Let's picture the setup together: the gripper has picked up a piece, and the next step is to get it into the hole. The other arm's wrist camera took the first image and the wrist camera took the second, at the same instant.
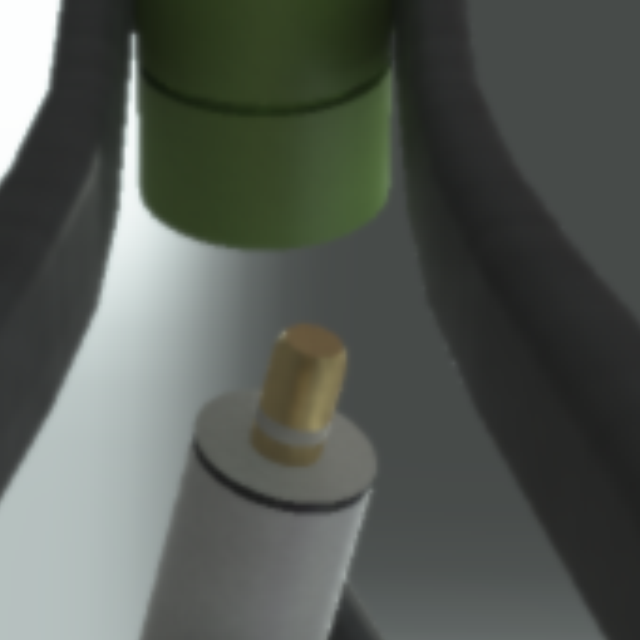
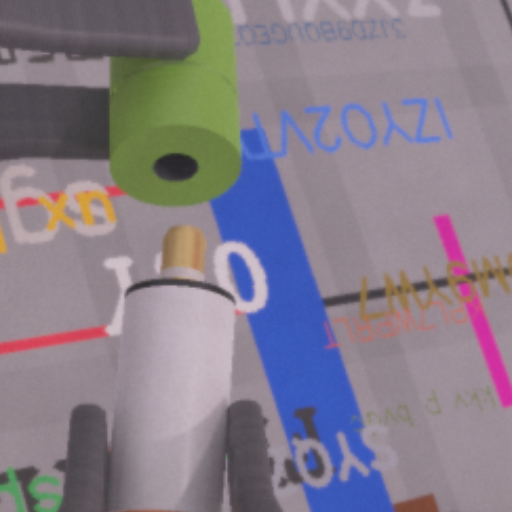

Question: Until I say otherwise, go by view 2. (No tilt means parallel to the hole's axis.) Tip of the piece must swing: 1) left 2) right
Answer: 1
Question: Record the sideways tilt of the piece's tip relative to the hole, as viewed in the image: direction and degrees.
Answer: Right, 5.7°
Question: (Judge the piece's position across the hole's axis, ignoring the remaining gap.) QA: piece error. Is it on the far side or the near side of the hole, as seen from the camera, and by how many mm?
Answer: Near side, 3.3 mm
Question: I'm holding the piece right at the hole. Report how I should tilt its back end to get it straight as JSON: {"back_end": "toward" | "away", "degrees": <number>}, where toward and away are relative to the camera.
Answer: {"back_end": "toward", "degrees": 11.9}
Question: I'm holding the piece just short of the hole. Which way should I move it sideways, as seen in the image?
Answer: Left.
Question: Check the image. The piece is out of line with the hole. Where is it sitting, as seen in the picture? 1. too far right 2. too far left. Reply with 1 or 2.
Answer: 1
